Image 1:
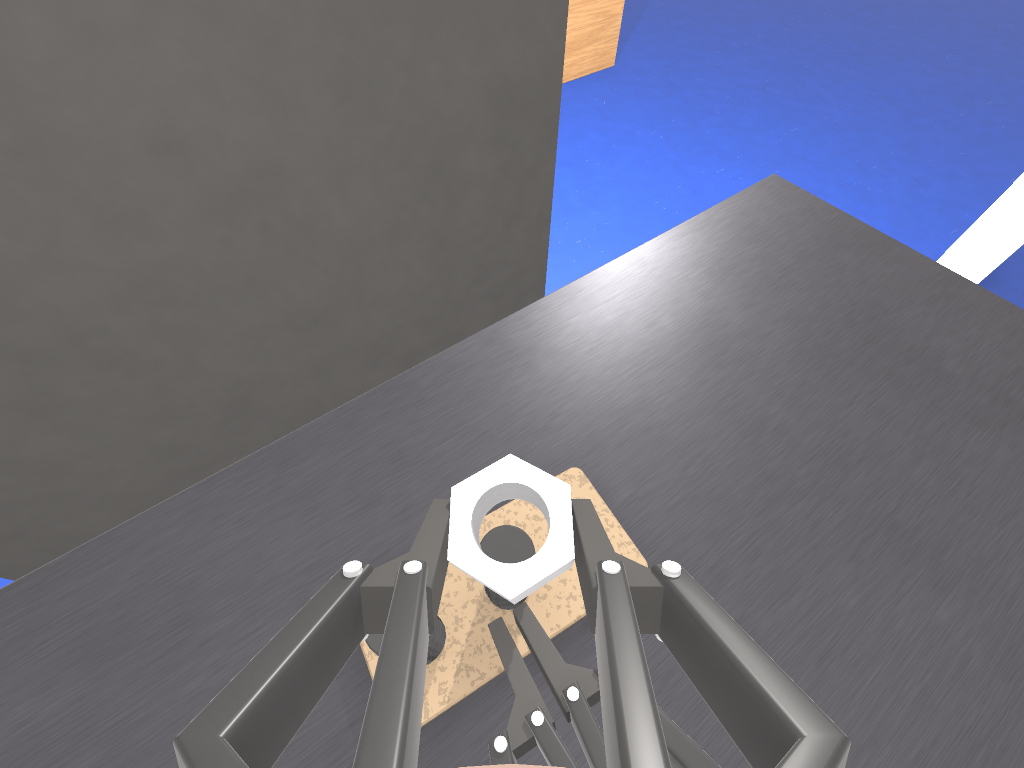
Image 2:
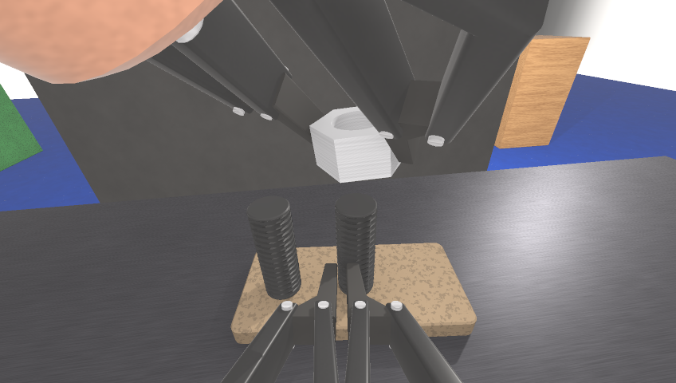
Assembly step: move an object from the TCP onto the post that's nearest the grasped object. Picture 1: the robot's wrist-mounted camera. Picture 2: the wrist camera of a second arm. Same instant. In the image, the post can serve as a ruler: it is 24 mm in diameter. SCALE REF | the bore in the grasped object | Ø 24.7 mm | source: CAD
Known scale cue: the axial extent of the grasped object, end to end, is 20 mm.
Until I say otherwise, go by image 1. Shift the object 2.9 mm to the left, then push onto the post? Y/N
No. Swing the object's back end 4 degrees to the right and 5 degrees toward the top of the picture, pivoting on its leading end. Then make that move, and slide it straight on.
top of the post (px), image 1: (506, 553)
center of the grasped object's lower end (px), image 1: (514, 534)
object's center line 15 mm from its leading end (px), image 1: (511, 524)
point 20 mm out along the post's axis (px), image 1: (506, 539)
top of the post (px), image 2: (356, 203)
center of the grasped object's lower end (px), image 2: (361, 160)
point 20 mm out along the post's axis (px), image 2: (356, 170)
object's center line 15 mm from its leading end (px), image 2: (359, 131)
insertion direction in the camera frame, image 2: [0.02, 0.85, 0.53]
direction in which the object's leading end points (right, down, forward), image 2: [0.12, 0.82, 0.56]
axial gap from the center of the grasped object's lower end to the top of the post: 26.5 mm
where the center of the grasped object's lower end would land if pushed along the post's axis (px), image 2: (360, 204)
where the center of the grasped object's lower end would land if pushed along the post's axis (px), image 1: (513, 553)
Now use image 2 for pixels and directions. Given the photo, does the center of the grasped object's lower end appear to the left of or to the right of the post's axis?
right
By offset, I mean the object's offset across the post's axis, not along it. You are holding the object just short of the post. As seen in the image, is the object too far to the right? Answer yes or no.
Yes
